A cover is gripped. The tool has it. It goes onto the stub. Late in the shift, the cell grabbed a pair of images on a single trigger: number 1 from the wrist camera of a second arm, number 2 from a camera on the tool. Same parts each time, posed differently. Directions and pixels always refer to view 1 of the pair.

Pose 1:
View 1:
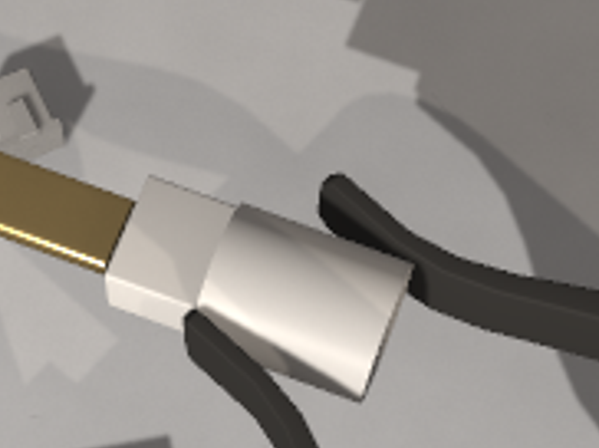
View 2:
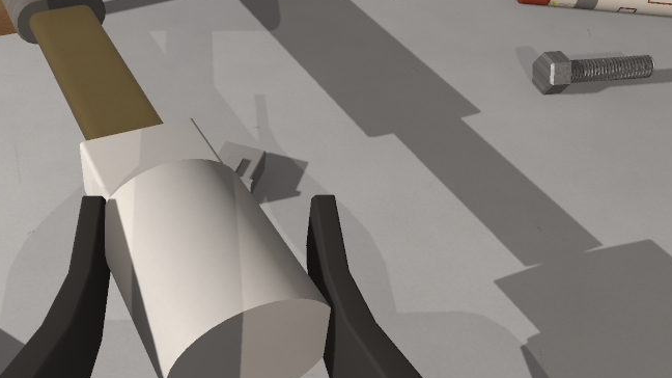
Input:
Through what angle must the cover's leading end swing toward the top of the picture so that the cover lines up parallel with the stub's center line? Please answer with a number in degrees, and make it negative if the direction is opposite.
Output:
0

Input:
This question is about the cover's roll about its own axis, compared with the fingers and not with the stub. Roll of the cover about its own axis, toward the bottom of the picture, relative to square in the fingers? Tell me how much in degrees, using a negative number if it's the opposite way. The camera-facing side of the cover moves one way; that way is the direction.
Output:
-1

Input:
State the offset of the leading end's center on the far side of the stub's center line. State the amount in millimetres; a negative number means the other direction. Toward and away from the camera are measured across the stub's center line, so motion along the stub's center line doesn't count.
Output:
-0.4
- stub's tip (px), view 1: (120, 238)
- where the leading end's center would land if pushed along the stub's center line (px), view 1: (120, 237)

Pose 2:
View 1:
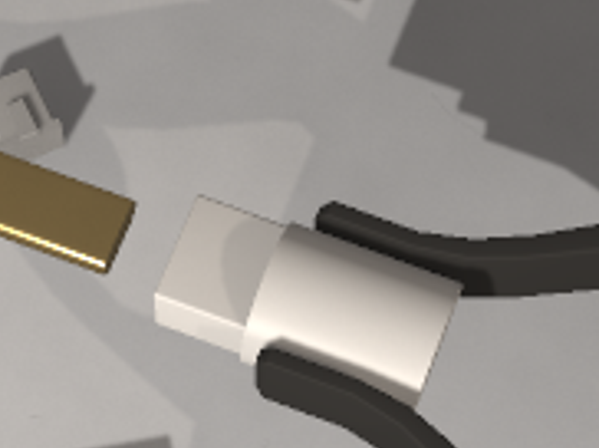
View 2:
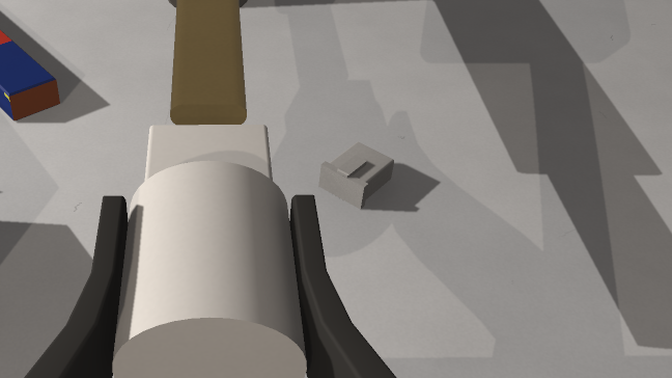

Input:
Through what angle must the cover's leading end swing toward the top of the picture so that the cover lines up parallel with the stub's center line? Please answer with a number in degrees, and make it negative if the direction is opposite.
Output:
0

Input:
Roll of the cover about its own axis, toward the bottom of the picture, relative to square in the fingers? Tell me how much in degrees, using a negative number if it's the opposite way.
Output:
0

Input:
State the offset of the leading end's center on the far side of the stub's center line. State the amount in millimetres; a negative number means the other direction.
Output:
0.0
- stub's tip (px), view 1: (120, 238)
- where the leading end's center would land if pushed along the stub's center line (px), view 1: (120, 238)

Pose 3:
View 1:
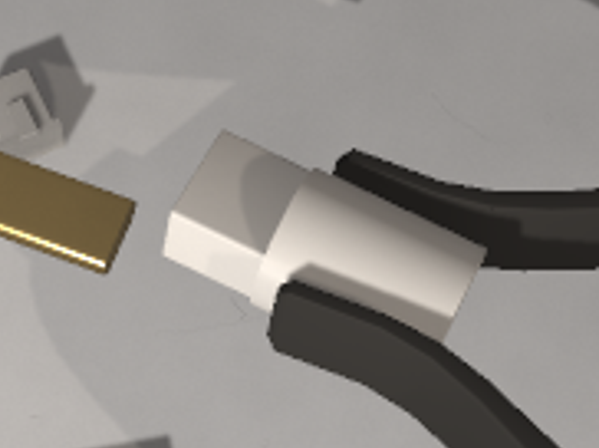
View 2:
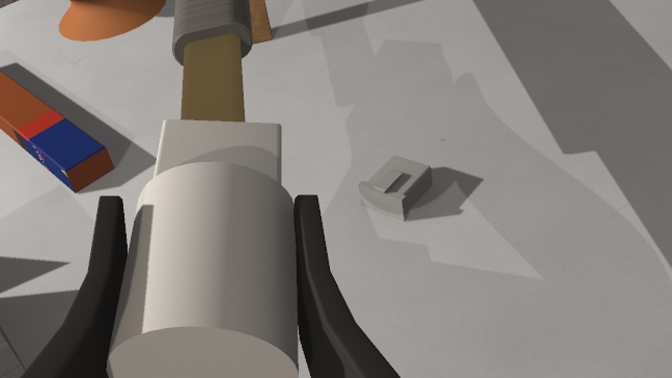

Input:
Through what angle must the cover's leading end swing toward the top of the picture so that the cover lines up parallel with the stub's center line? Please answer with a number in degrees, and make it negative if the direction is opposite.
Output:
-5

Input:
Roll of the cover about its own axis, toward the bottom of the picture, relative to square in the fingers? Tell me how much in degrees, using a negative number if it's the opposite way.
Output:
0

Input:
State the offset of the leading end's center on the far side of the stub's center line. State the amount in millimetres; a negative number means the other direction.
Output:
-11.0
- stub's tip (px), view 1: (120, 238)
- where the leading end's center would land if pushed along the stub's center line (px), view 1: (127, 168)

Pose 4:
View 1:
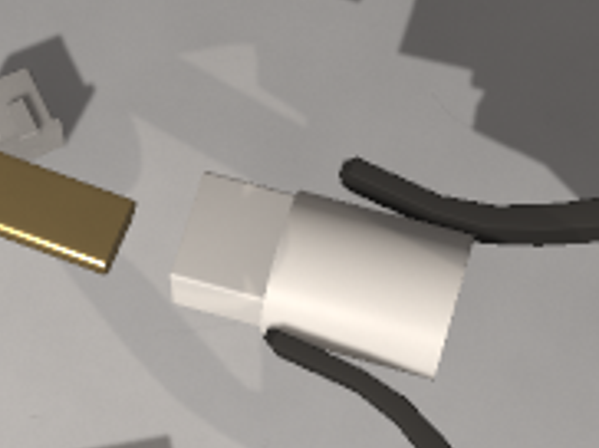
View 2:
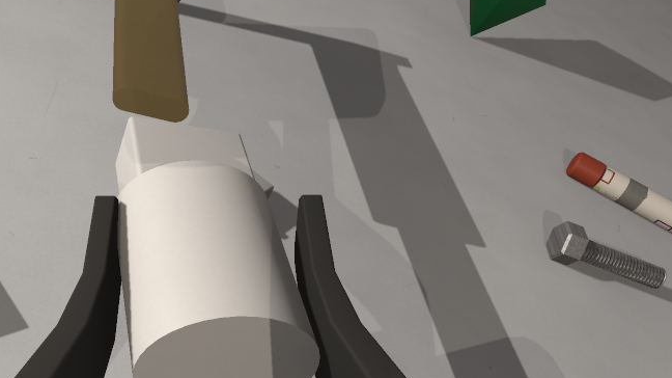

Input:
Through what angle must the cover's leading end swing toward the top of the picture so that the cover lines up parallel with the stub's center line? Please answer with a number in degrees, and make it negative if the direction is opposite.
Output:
+5

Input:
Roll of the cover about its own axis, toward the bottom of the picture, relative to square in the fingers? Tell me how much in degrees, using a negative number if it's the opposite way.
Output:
-18

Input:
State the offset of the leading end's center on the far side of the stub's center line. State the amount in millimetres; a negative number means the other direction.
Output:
+2.9
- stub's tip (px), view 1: (120, 238)
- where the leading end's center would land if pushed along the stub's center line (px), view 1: (131, 216)
